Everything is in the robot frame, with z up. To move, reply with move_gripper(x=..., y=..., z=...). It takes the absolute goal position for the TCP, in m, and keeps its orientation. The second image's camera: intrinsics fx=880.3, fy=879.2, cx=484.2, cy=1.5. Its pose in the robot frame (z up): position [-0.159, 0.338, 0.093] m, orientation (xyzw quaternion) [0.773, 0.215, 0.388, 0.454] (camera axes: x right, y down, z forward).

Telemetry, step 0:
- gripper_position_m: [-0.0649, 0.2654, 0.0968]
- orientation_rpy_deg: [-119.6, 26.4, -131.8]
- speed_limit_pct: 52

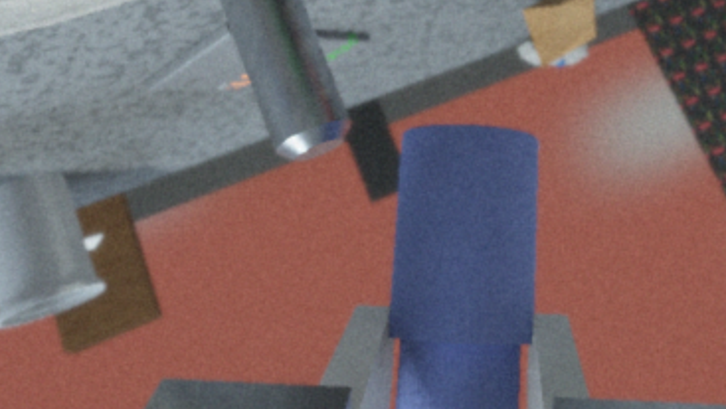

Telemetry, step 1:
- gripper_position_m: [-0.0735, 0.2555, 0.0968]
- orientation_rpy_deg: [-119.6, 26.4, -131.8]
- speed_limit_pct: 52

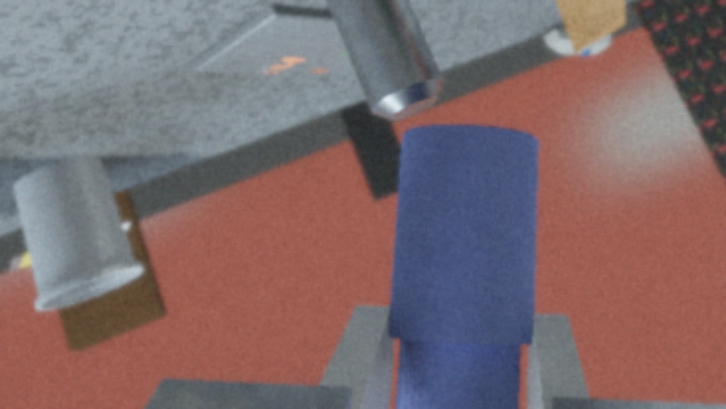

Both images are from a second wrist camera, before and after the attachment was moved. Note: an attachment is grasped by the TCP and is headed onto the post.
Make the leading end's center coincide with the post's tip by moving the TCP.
move_gripper(x=-0.0775, y=0.2518, z=0.0906)
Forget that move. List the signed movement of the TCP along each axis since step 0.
[-0.0086, -0.0099, 0.0000]
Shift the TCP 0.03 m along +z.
move_gripper(x=-0.0735, y=0.2555, z=0.1268)
